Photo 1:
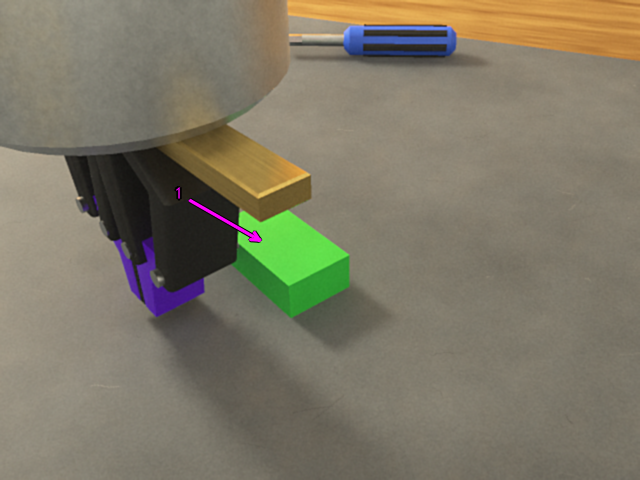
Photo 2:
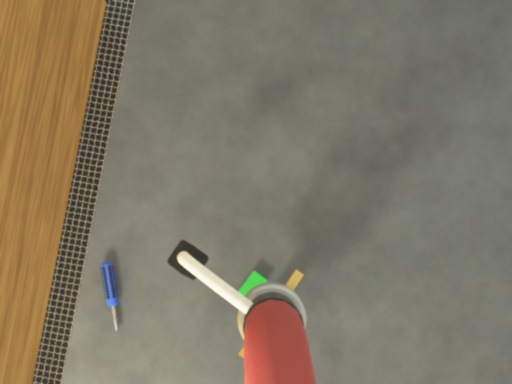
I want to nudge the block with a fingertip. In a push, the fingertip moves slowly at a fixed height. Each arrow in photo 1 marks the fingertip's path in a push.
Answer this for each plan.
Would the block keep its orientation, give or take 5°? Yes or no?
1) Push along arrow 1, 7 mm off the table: Yes
